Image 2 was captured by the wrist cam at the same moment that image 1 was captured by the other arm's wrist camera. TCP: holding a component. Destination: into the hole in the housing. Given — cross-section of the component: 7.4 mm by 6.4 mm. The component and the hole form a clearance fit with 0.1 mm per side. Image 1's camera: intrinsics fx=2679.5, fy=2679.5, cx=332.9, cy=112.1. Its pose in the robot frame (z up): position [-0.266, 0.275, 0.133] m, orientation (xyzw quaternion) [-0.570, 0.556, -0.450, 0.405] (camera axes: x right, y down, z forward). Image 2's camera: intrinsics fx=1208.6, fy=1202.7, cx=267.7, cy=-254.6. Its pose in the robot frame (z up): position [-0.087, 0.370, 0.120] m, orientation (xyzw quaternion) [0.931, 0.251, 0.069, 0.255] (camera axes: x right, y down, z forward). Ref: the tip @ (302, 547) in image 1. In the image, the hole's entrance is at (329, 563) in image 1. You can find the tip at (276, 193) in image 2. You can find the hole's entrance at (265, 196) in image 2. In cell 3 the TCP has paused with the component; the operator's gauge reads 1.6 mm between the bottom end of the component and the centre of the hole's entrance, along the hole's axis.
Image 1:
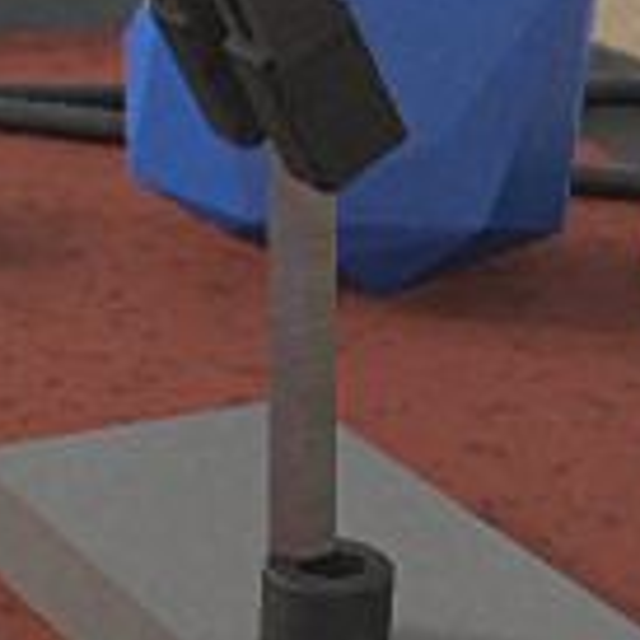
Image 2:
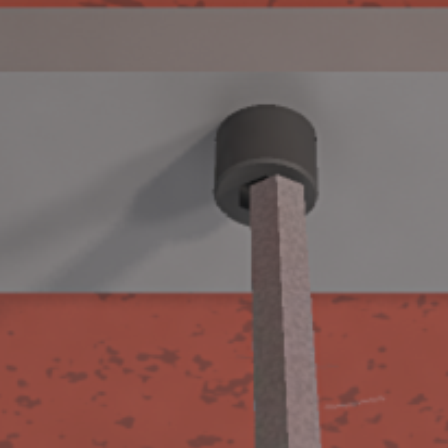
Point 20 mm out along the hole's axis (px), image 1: (342, 372)
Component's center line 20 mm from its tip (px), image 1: (302, 355)
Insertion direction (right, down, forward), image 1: [-0.06, 0.96, 0.27]
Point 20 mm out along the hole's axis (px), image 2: (265, 348)
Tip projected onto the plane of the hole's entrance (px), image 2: (276, 182)
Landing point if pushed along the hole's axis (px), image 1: (301, 562)

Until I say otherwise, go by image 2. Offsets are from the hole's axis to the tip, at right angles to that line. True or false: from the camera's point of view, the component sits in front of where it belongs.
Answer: True

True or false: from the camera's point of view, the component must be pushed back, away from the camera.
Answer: True

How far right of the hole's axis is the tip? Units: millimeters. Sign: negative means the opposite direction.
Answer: 1.3

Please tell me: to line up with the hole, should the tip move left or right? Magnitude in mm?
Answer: 1.3 mm left

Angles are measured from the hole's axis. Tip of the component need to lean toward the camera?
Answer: Yes

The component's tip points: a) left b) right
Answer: a

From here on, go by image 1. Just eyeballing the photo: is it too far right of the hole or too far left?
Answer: It's too far left.
